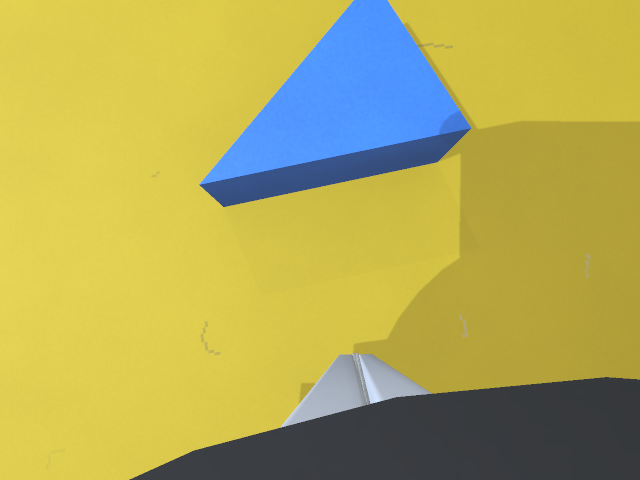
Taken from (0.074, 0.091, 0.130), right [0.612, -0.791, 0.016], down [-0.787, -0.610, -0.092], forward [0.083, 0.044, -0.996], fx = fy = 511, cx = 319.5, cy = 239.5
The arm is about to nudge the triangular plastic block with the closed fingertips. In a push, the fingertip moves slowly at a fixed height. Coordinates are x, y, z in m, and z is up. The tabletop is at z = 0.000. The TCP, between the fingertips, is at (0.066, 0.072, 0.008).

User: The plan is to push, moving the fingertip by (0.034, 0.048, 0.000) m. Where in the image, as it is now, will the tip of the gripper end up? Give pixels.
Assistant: (284, 128)

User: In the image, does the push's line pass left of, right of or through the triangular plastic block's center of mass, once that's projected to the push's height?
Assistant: Left of it

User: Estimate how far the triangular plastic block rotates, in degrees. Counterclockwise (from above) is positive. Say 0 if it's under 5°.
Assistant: -34
